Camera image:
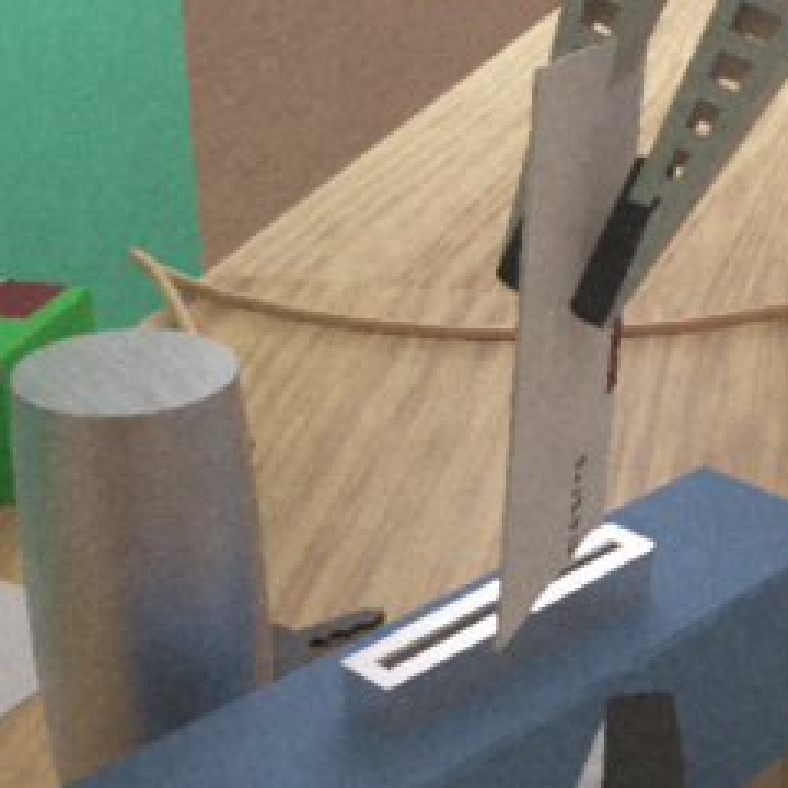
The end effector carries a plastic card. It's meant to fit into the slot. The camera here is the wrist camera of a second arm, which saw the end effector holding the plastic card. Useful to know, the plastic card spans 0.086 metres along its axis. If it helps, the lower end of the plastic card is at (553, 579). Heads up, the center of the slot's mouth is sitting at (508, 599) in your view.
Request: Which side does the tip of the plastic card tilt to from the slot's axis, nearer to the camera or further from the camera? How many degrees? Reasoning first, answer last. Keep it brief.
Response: If it were straight, the plastic card would be seen about 60° from end-on
It's seen about 64° from end-on
Its upper end leans 64 - 60 = 4° further from the camera, so its tip points nearer to the camera
So: Nearer, 4 deg
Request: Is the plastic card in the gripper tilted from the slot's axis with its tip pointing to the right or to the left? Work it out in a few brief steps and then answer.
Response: Tip at (553, 579)
50 mm back along its center line: (577, 284)
If it were straight, that would be at (558, 291)
The difference has a component of 19.7 px to the right
At about 6.65 px/mm, that's 19.7 / 6.65 = 3.0 mm
Its upper end leans asin(3.0 / 50) = 3° that way, so its tip points to the left
So: Left
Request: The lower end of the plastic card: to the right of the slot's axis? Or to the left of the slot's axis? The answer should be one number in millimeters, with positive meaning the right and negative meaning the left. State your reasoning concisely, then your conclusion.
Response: Tip at (553, 579), slot at (508, 599)
Gap along the axis ≈ 9.7 mm
Pushed straight in, it lands at (552, 630)
Its miss has a component of 44.9 px to the right
Scale that way ≈ 5.99 px/mm
Offset = 44.9 / 5.99 = 7.5 mm
So: 7.5
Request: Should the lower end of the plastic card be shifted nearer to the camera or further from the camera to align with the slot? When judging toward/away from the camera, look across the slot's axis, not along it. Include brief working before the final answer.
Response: Tip at (553, 579), slot at (508, 599)
Gap along the axis ≈ 9.7 mm
Pushed straight in, it lands at (552, 630)
Its miss has a component of 30.9 px nearer to the camera
Scale that way ≈ 3.13 px/mm
Offset = 30.9 / 3.13 = 9.9 mm
So: Further
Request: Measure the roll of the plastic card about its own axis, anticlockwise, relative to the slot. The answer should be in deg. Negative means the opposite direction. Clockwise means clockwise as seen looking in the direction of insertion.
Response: 25
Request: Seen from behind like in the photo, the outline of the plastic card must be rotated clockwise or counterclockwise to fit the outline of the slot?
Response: clockwise
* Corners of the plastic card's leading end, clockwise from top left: (596, 520), (601, 521), (502, 648), (496, 647)
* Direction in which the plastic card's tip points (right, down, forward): [-0.10, 0.92, 0.38]
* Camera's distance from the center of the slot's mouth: 29.5 cm
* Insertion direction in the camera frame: [-0.05, 0.89, 0.45]
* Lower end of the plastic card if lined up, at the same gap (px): (508, 549)
